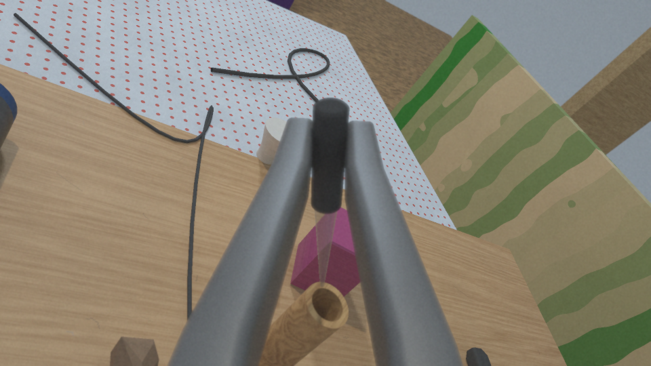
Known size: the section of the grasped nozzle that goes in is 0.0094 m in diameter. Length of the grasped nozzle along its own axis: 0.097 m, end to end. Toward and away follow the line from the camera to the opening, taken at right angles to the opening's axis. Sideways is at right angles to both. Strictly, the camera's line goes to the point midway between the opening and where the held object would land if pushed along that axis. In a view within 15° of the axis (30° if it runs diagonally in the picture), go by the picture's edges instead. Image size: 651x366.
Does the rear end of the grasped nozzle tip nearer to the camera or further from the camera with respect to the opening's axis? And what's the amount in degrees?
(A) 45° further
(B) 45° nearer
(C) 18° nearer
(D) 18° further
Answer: C
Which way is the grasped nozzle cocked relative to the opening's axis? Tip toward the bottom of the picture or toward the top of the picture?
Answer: down
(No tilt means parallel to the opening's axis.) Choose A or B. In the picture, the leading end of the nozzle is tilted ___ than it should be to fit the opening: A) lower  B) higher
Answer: A
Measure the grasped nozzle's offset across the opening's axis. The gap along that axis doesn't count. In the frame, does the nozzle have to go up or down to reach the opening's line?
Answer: It has to go down in the frame.
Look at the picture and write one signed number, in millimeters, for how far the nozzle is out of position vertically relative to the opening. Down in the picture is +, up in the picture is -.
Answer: -8.1 mm
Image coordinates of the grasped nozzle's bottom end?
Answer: (322, 285)
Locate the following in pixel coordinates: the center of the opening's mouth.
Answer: (327, 304)
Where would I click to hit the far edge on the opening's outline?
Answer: (336, 295)
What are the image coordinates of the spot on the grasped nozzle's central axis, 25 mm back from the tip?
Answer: (323, 250)
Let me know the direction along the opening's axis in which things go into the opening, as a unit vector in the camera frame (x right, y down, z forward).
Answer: [-0.52, 0.64, 0.57]
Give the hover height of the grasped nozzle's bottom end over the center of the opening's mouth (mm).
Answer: 5.3
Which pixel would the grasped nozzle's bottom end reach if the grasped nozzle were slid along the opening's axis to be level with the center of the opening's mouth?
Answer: (316, 291)
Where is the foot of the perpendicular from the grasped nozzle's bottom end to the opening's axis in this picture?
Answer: (333, 298)
